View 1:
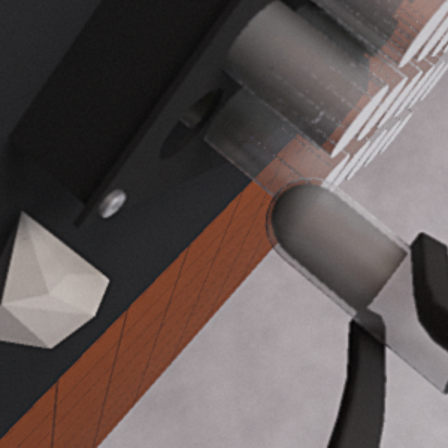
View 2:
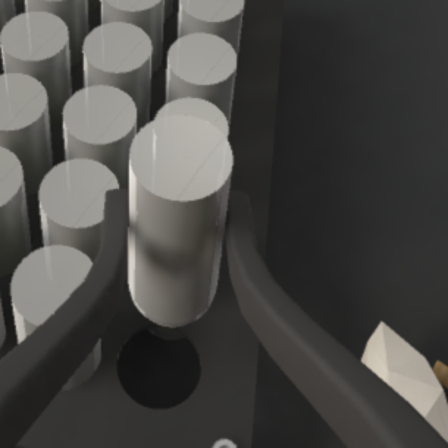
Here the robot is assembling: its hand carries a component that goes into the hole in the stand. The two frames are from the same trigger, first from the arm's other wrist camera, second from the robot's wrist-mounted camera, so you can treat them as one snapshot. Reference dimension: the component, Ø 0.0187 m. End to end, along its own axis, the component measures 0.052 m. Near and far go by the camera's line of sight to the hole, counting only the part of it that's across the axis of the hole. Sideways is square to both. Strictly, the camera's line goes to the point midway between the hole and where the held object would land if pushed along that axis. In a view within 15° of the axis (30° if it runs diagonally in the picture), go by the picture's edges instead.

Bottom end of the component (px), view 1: (276, 194)
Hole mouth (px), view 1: (192, 123)
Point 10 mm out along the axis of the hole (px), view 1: (227, 152)
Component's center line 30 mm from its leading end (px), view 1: (387, 286)
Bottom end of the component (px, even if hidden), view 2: (171, 300)
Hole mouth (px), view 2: (159, 365)
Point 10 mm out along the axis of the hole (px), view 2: (160, 344)
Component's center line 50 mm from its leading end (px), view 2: (180, 162)
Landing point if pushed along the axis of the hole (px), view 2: (168, 350)
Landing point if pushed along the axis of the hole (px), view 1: (194, 127)
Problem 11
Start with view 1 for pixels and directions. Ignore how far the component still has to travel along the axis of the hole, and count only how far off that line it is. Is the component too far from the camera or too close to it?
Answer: Too far from the camera, by 3.9 mm.
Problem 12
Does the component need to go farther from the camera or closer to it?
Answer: Closer to the camera, by 3.9 mm.
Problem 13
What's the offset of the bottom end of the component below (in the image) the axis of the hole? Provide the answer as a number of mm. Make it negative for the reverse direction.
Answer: +0.2
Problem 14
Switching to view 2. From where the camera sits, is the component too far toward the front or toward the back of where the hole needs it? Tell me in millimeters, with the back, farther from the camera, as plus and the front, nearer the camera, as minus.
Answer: +3.4 mm
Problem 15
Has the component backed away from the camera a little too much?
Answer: Yes
